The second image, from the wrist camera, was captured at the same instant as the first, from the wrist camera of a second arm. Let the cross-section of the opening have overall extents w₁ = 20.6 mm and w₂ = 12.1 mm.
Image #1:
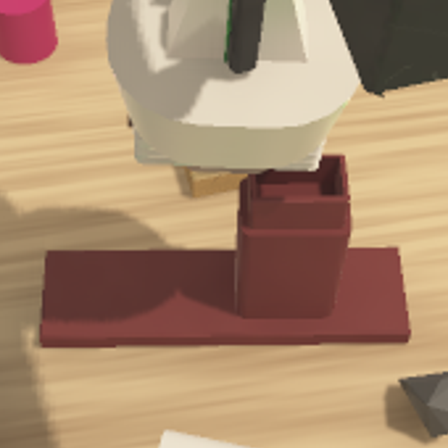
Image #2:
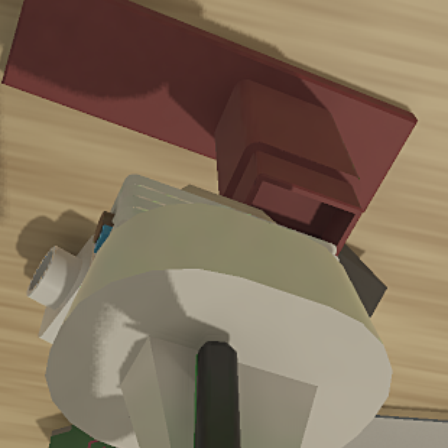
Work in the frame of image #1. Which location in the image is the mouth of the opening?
[299, 176]
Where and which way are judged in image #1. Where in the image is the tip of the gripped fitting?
[225, 157]
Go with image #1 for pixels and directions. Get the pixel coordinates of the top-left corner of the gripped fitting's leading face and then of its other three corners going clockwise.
[193, 140], [256, 142], [256, 174], [192, 171]
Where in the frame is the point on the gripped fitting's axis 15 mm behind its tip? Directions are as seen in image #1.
[229, 117]
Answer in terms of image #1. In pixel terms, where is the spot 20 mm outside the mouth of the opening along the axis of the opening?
[307, 116]
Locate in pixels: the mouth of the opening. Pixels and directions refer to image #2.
[296, 222]
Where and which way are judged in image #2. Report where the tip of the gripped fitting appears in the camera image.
[216, 213]
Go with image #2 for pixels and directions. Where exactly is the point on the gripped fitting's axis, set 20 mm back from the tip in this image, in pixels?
[217, 286]
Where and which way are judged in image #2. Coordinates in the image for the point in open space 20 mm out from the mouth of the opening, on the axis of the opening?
[310, 278]
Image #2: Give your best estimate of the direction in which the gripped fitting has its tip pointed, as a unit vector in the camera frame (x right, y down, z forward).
[0.00, -0.63, 0.77]
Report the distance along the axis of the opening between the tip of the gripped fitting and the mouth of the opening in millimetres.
7.4 mm
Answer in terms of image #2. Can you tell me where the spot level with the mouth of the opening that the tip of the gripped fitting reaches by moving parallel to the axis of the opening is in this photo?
[215, 195]
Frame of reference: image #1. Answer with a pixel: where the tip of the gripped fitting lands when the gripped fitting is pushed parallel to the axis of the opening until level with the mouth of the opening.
[224, 178]
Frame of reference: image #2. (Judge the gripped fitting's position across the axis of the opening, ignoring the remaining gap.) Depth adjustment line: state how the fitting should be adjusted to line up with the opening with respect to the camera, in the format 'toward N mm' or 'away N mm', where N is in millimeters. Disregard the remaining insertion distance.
away 9.1 mm
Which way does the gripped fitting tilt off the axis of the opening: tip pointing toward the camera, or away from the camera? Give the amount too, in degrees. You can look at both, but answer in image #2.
toward, 8 deg
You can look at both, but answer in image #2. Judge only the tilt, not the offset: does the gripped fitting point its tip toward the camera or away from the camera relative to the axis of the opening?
toward
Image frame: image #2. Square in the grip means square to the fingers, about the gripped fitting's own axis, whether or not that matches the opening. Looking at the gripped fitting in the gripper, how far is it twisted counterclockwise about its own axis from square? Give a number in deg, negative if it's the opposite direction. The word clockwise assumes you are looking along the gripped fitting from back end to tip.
-16
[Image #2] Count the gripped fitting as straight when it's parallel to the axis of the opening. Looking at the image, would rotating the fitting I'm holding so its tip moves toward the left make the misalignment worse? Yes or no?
No
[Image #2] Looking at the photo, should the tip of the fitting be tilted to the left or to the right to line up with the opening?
To the left.
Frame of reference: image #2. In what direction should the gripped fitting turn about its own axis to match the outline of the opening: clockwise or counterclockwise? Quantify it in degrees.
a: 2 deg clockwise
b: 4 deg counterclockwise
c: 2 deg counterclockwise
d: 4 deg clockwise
c
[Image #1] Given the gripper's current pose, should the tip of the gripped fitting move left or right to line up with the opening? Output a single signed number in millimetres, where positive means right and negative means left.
17.7
